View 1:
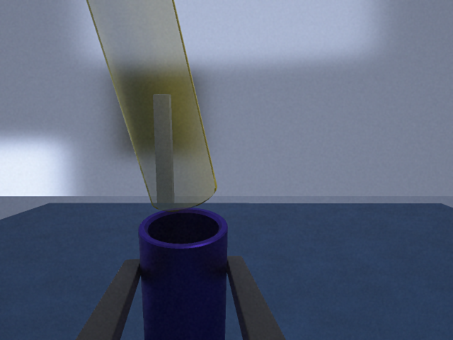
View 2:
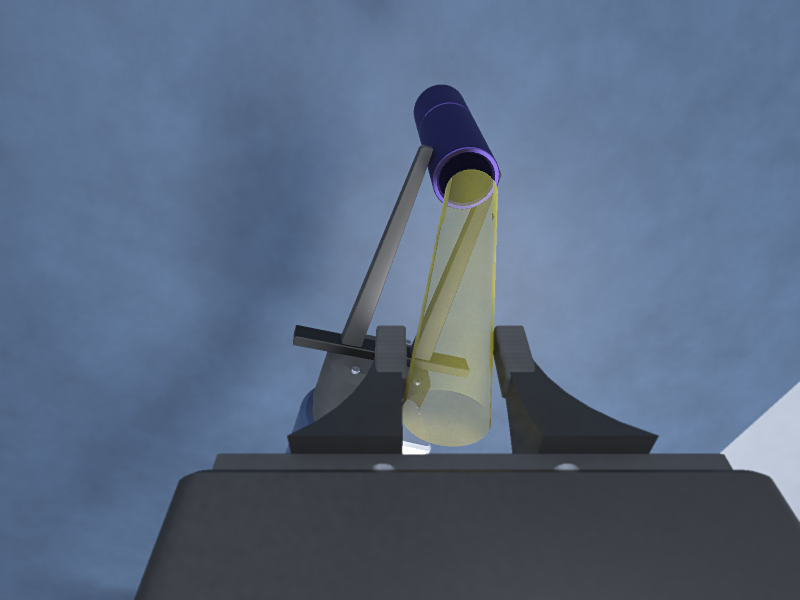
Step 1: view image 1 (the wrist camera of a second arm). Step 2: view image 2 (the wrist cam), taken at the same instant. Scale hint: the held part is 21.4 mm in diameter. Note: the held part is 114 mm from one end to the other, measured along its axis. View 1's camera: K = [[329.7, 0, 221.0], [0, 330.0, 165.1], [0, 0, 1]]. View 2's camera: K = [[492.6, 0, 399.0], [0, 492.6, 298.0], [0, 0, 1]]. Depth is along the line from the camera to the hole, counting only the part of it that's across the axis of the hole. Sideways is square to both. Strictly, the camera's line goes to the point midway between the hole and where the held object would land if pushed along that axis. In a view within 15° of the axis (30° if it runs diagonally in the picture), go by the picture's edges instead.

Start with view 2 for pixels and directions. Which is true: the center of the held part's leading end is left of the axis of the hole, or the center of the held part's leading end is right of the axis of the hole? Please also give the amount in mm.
right, 0.1 mm

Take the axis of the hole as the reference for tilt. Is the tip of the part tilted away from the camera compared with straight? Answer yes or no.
yes

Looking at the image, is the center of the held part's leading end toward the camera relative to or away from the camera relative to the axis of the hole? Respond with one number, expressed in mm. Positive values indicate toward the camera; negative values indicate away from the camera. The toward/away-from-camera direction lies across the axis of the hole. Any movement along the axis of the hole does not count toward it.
-0.7

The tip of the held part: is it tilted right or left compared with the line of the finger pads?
right

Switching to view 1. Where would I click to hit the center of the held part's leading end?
(185, 195)

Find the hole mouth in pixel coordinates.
(183, 224)

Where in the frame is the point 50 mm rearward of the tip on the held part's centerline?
(139, 28)

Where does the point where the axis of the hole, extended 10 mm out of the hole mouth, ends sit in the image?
(183, 195)

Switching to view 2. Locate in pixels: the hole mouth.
(466, 179)

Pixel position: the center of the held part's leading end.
(471, 192)

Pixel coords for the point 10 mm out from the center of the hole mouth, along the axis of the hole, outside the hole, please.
(470, 191)

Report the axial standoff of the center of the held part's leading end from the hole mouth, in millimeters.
10.2 mm

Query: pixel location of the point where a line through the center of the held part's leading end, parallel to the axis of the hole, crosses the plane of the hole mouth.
(466, 181)

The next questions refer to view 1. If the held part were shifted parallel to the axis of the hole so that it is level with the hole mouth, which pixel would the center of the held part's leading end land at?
(185, 225)

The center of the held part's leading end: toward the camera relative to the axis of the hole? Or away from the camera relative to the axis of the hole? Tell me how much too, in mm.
toward, 0.4 mm

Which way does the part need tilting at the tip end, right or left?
Left
